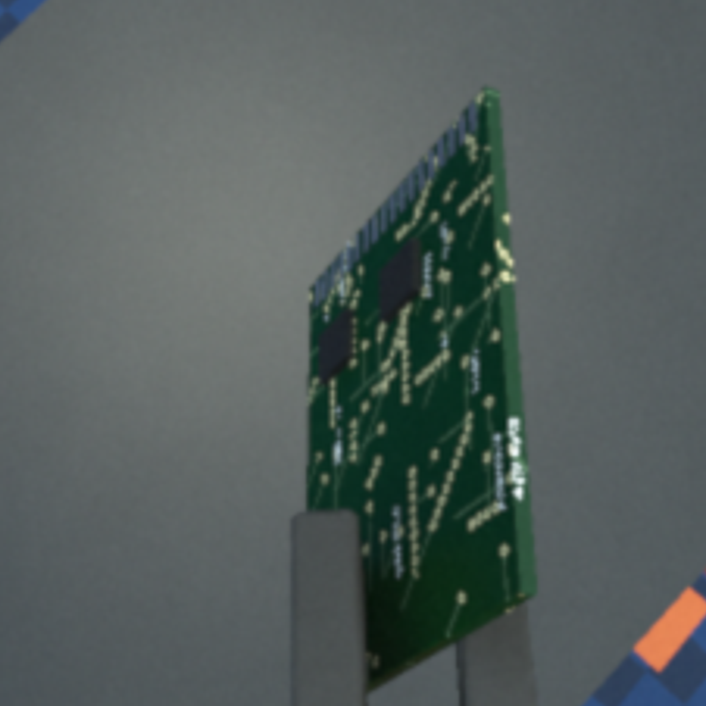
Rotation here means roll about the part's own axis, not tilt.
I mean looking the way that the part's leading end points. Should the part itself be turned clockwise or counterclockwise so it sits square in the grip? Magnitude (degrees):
31° counterclockwise

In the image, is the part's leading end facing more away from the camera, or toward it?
away

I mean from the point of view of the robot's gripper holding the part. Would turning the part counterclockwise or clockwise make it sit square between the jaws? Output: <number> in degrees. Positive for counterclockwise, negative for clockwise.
31

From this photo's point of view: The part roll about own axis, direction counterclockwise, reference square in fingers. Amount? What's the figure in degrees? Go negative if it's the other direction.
-31
